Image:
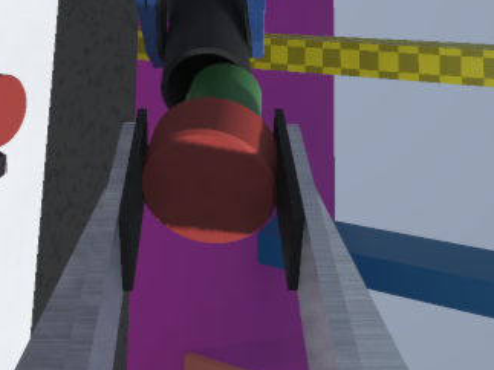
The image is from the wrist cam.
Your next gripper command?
Tilt the held bung's back end 8.5° right, pivoting on its tip. Move the held bung 6.2 mm left and 1.4 mm to the near side. Then slide it straight in.
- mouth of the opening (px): (206, 88)
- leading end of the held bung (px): (225, 94)
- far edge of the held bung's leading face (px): (226, 125)
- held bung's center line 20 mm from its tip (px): (217, 134)
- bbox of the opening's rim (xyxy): [166, 53, 246, 121]
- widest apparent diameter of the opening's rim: 80 px
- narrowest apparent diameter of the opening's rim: 68 px
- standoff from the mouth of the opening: 1.9 mm
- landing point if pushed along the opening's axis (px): (225, 91)
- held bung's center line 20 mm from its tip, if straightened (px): (227, 135)
